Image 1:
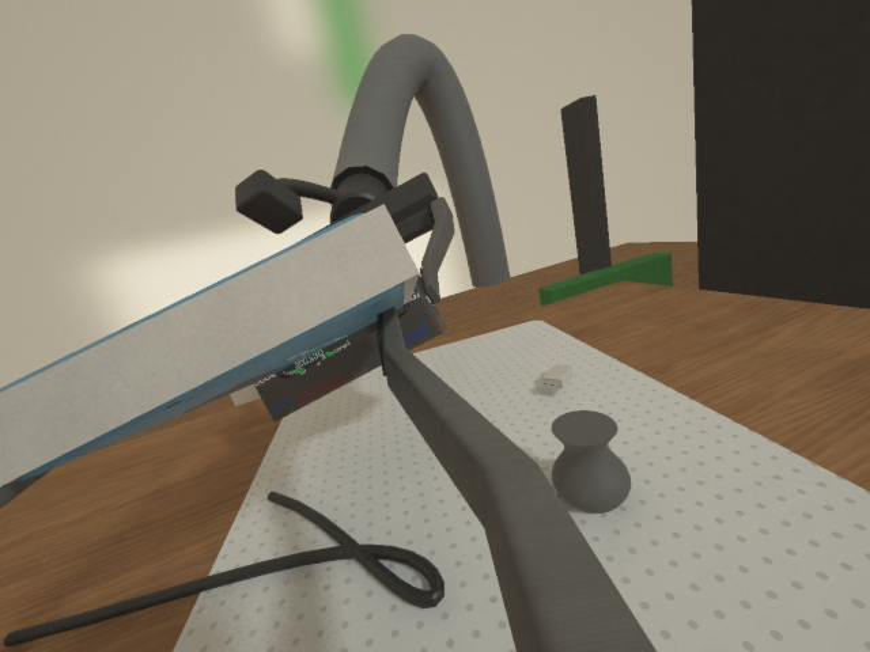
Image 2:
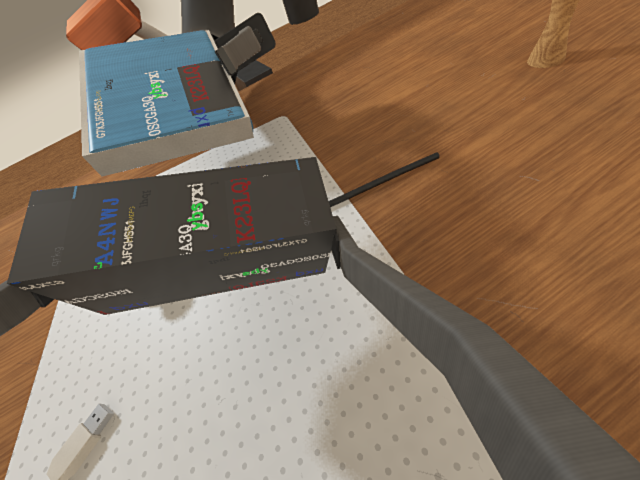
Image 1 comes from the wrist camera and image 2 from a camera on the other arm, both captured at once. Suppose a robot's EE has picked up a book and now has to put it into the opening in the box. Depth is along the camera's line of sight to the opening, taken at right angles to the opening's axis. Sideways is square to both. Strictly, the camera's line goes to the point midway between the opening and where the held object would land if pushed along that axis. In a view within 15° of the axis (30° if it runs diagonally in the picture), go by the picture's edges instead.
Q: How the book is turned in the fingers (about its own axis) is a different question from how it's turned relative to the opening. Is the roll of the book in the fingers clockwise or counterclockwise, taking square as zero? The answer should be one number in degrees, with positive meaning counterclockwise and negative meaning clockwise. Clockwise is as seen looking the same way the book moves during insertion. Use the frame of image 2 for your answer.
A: 20
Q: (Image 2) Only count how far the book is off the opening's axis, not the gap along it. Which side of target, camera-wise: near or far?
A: Far.
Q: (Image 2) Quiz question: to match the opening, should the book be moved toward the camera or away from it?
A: Toward it
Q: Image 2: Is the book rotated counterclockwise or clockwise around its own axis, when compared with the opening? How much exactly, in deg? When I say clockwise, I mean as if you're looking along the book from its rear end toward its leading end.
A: 1° clockwise
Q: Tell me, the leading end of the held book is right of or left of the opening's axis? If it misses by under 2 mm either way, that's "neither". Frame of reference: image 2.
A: Left
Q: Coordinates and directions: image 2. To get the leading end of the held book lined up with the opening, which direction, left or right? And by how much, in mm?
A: 6.0 mm right
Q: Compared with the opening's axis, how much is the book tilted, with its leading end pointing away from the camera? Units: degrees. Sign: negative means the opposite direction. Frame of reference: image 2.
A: -7
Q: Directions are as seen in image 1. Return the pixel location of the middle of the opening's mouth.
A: [336, 330]
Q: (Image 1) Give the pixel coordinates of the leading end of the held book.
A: [319, 329]
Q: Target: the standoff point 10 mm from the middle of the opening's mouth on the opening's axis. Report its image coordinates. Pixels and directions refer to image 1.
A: [328, 331]
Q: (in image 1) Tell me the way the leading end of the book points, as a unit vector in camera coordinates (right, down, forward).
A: [-0.08, -0.02, 1.00]
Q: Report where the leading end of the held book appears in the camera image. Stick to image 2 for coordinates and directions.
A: [178, 145]
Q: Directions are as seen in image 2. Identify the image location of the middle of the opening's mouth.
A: [193, 200]
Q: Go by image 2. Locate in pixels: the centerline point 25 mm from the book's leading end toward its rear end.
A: [170, 116]
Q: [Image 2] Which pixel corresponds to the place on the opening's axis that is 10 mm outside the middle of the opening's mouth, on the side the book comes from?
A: [192, 183]
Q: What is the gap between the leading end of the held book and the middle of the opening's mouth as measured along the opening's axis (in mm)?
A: 35.8
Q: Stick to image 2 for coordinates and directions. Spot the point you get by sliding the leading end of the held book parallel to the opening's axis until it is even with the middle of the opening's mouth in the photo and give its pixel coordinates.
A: [178, 203]
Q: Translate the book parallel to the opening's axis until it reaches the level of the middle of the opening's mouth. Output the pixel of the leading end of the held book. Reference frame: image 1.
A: [347, 325]
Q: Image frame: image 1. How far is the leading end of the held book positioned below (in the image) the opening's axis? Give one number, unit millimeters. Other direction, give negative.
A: -1.6
